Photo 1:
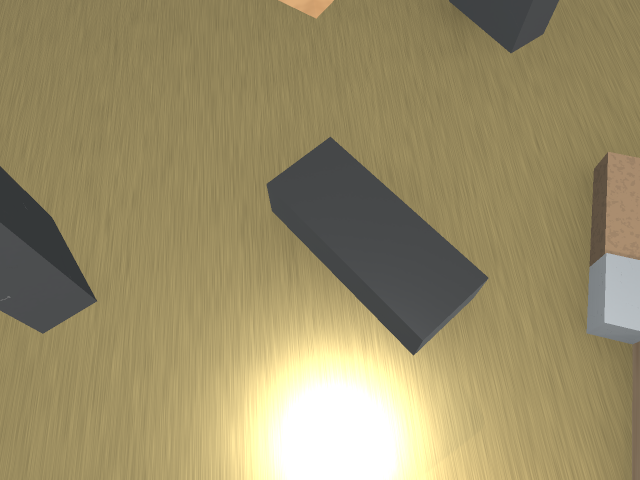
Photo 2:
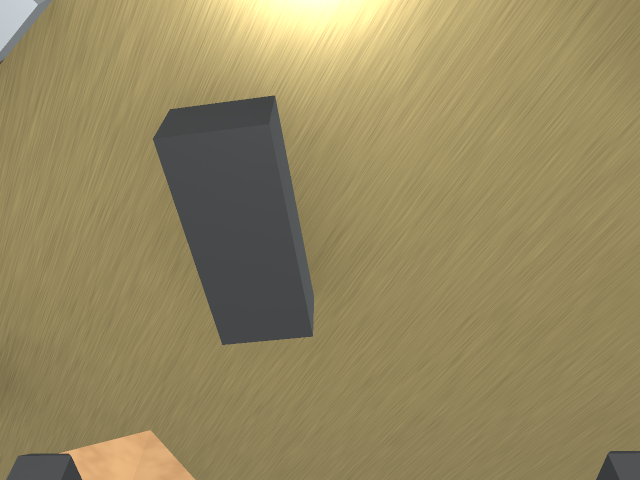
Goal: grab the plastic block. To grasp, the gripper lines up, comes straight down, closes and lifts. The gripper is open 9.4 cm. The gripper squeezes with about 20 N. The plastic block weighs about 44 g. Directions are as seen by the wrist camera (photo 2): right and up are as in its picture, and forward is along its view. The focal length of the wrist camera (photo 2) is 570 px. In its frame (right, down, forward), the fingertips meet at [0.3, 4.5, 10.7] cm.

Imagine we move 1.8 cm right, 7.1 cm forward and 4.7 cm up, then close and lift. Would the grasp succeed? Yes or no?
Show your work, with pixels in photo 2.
Open fingertips: [236, 234] and [537, 230]
Their height above the table: 1.1 cm
Way in: a finger hits the plastic block at [201, 229].
Answer: No

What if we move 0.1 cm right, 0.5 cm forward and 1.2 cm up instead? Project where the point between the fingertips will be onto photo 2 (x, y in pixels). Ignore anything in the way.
[340, 409]

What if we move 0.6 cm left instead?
[306, 478]
